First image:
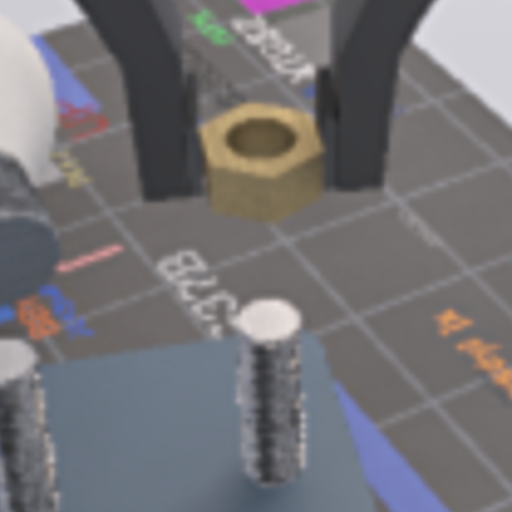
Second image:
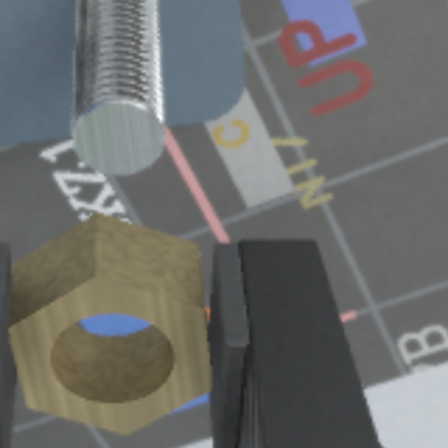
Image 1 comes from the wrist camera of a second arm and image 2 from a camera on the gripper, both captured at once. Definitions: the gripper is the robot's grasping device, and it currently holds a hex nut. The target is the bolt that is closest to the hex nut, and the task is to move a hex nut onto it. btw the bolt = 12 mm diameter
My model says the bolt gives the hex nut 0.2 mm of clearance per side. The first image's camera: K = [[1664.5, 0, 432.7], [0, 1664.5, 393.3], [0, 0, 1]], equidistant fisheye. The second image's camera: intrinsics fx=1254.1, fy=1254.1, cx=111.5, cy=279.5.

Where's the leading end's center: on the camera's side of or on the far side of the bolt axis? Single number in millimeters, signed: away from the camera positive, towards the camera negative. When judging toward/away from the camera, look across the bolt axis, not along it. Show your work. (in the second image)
The second image: leading end at (112, 292), bolt at (118, 140)
The first image: leading end at (261, 186), bolt at (268, 319)
Let g be the gap along the axis, d the offset away from the second image's camera, and s the offset to the right in the second image
s ≈ -0.8 mm
In the second image it looks 16.0 mm out along the axis: 0.56 g + 0.83 d = 16.0
In the first image it looks 23.0 mm out along the axis: 0.74 g - 0.67 d + 0.04 s = 23.0
Solving: g = 30.2 mm, d = -1.1 mm
Answer: -1.1

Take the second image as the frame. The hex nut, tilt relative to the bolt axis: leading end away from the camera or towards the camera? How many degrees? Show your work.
Leading end at (112, 292)
10 mm back along its center line: (112, 358)
If it were straight, that would be at (112, 358)
The difference has a component of 0.0 px away from the camera
At about 7.21 px/mm, that's 0.0 / 7.21 = 0.0 mm
Its rear end leans asin(0.0 / 10) = 0° that way
Answer: 0 deg
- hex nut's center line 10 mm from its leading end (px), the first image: (260, 139)
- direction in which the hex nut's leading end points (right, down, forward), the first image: [-0.05, 0.71, 0.70]
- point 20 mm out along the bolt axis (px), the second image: (119, 241)
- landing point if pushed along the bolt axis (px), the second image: (112, 132)
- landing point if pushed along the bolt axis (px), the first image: (264, 315)
